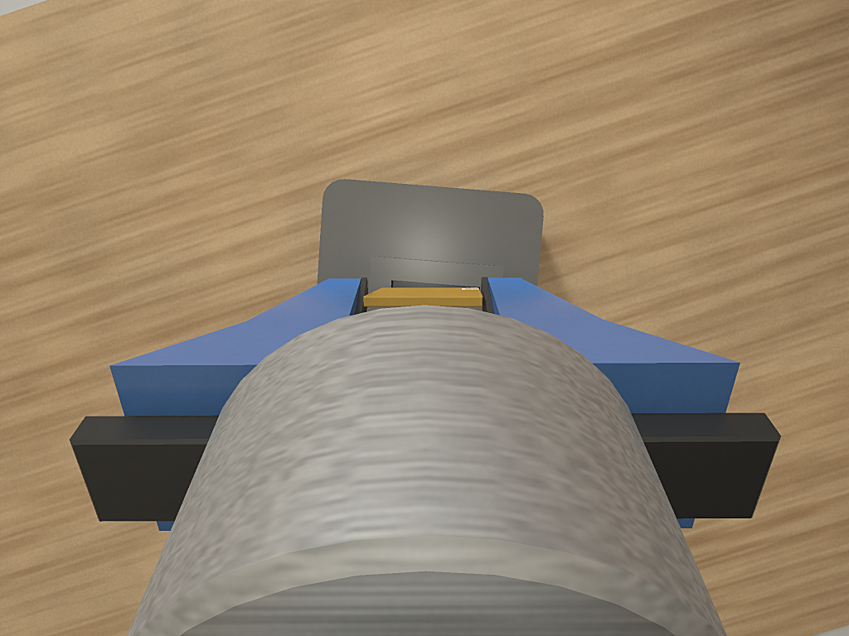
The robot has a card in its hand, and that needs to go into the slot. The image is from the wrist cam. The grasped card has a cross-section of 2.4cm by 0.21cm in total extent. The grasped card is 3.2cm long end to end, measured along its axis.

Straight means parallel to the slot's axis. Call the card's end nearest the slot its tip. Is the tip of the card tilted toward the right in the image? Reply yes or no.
yes

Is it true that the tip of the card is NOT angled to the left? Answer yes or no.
yes

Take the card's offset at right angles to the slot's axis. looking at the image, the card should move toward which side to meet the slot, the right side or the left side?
the right side

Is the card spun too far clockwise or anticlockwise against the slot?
anticlockwise

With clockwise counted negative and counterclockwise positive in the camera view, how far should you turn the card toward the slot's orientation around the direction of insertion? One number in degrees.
-4.8°
